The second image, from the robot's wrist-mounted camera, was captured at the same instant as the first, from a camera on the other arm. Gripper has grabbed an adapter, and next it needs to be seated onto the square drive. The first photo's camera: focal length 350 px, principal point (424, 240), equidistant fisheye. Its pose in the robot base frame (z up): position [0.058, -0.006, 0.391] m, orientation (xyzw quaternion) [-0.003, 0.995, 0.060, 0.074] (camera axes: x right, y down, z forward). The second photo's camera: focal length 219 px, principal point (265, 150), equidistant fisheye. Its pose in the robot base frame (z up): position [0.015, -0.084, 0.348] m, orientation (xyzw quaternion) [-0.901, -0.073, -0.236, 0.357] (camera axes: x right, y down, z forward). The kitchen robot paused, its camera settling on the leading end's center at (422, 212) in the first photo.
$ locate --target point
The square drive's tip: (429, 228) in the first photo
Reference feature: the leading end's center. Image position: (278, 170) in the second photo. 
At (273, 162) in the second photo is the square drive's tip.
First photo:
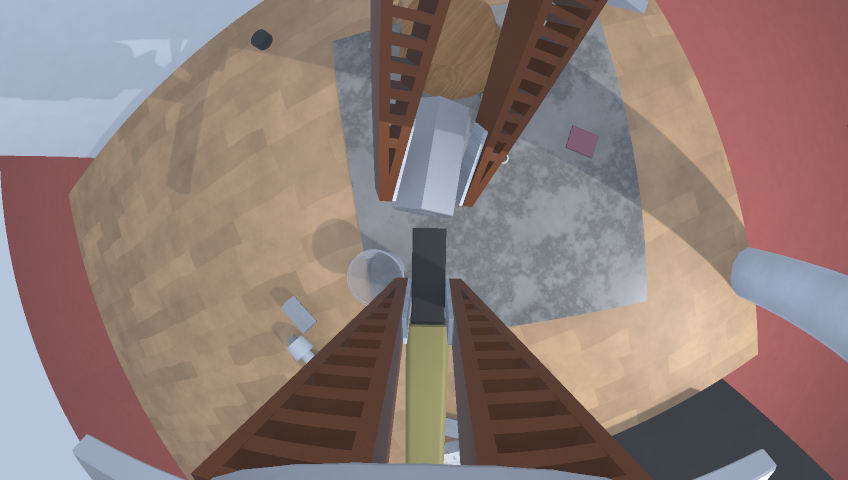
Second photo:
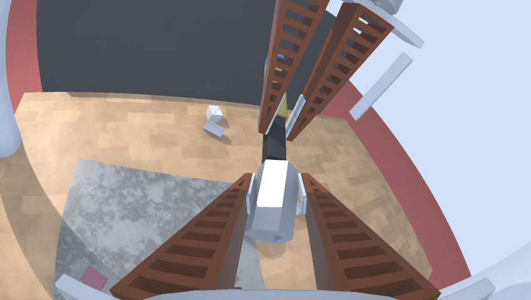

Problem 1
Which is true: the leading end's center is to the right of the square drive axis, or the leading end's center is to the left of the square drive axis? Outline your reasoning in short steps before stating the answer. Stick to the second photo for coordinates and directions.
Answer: Leading end at (278, 170), square drive at (273, 162)
Gap along the axis ≈ 6.2 mm
Pushed straight on, it lands at (278, 162)
Its miss has a component of 4.9 px to the right
Scale that way ≈ 1.54 px/mm
Offset = 4.9 / 1.54 = 3.2 mm
Answer: right

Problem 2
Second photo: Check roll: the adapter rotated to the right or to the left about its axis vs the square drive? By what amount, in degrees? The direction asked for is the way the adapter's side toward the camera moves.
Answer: 1 deg right

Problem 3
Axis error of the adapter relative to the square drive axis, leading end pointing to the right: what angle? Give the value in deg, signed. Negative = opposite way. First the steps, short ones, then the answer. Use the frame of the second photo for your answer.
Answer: Leading end at (278, 170)
30 mm back along its center line: (271, 214)
If it were straight, that would be at (278, 216)
The difference has a component of 6.8 px to the left
At about 1.77 px/mm, that's 6.8 / 1.77 = 3.8 mm
Its back end leans asin(3.8 / 30) = 7° that way, so its leading end points to the right
Answer: 7

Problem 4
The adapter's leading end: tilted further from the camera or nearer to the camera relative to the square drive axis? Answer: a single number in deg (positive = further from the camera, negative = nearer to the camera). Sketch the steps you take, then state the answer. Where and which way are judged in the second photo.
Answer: Leading end at (278, 170)
30 mm back along its center line: (271, 214)
If it were straight, that would be at (278, 216)
The difference has a component of 1.1 px nearer to the camera
At about 0.55 px/mm, that's 1.1 / 0.55 = 2.0 mm
Its back end leans asin(2.0 / 30) = 4° that way, so its leading end points further from the camera
Answer: 4
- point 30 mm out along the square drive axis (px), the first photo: (430, 154)
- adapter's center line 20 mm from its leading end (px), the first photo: (430, 163)
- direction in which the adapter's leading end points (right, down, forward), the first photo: [-0.16, 0.99, -0.01]
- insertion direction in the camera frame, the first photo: [-0.02, 1.00, -0.02]
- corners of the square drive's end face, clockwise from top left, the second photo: (268, 155), (286, 159), (278, 169), (261, 165)
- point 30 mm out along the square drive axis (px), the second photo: (273, 206)
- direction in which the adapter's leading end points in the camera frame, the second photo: [0.16, -0.77, 0.62]
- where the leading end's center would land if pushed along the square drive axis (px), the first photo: (422, 228)

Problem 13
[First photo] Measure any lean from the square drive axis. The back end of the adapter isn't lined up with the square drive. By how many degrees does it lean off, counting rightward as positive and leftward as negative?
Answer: +8°

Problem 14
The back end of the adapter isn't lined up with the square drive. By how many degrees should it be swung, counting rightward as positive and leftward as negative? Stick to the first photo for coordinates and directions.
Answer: -8°
